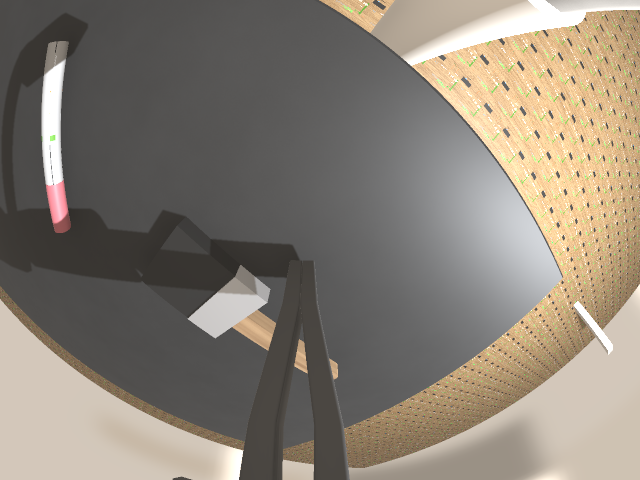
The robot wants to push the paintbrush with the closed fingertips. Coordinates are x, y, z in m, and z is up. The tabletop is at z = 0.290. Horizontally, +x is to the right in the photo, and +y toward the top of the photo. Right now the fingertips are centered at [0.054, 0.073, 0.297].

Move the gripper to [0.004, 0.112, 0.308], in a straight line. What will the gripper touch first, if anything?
Nothing
